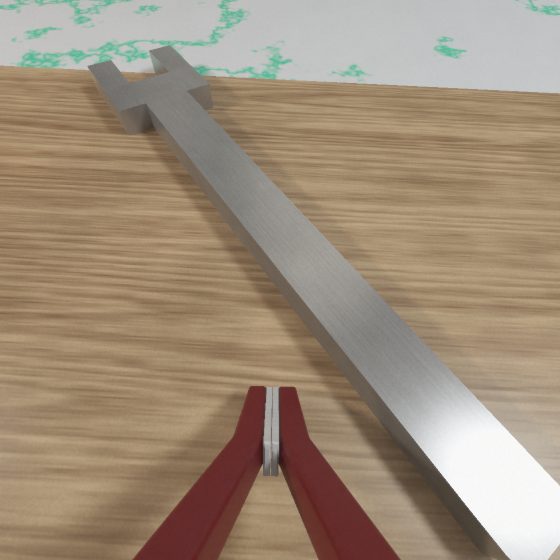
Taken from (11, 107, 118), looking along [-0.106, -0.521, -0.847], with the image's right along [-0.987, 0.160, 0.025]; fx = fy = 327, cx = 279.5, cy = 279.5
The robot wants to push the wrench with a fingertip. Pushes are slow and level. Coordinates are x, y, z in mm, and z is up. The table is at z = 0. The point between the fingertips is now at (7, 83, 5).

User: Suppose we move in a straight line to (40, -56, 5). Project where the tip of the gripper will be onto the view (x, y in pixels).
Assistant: (173, 145)

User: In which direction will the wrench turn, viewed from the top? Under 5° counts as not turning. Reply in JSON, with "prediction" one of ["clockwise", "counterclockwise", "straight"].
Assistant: {"prediction": "straight"}
